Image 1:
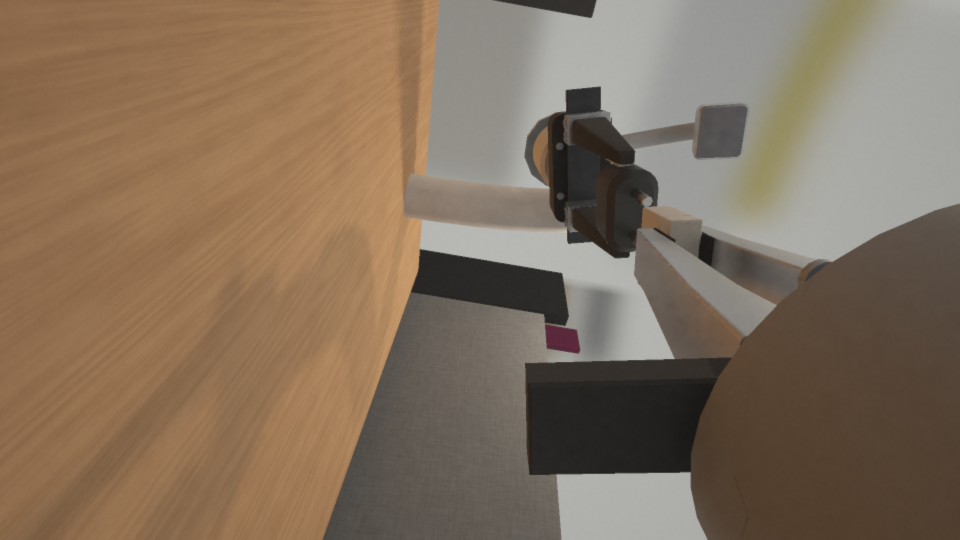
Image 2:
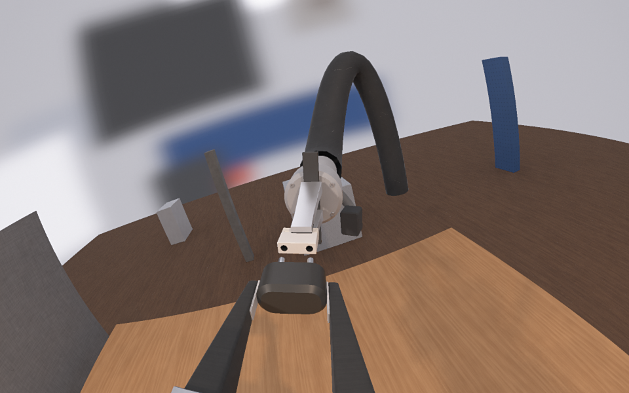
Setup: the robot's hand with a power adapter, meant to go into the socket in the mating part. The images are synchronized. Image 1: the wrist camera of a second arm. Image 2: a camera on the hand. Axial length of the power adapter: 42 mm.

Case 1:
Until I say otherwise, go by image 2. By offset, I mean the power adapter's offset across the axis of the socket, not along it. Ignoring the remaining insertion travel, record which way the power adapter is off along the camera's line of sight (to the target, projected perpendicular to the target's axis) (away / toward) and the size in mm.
Toward, 5 mm

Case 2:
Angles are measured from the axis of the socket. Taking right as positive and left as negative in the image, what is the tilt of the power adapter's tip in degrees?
-5°

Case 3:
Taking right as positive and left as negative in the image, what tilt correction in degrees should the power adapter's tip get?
5°

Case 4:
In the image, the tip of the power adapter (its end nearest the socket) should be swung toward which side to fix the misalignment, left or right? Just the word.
right

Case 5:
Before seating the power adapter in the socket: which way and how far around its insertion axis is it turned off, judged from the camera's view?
clockwise 2°

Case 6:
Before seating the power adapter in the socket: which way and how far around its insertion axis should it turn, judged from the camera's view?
counterclockwise 2°

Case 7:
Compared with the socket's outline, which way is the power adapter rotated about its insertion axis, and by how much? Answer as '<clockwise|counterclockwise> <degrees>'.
clockwise 2

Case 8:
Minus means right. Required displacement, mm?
2 mm

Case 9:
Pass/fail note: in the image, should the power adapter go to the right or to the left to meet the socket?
To the left

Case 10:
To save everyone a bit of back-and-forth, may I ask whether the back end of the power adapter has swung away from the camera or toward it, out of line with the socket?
Toward

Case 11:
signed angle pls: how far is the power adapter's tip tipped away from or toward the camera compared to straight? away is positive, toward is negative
+2°
